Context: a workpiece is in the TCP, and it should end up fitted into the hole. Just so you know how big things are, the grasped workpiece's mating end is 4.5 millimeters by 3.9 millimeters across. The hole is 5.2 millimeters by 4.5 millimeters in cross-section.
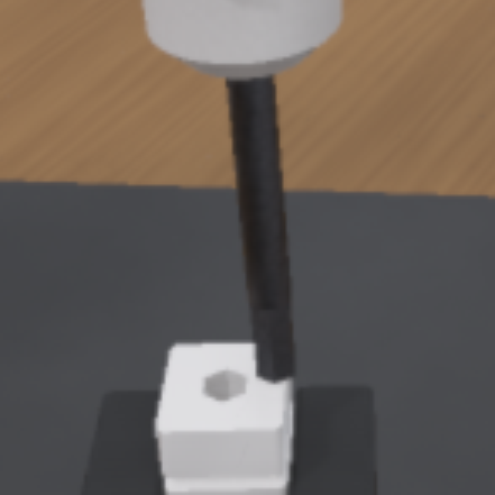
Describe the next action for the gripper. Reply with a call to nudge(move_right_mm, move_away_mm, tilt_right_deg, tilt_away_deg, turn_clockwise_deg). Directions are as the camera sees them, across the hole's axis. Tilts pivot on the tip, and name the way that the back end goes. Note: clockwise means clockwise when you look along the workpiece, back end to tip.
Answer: nudge(-5.5, -0.9, 1, 0, -1)
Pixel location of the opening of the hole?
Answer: (224, 385)
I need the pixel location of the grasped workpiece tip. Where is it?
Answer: (276, 372)
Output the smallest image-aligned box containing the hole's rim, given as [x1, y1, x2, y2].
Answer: [202, 369, 247, 401]
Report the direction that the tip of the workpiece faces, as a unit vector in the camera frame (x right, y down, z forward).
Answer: [0.01, 0.86, 0.51]
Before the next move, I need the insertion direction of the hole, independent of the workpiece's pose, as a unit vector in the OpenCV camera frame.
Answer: [0.00, 0.86, 0.51]
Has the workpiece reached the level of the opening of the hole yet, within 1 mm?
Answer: Yes
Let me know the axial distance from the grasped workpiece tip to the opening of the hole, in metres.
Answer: 0.0002 m
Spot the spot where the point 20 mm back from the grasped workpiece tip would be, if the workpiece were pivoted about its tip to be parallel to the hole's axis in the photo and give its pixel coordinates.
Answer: (264, 215)
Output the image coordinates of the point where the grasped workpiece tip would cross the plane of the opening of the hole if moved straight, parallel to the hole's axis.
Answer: (276, 373)
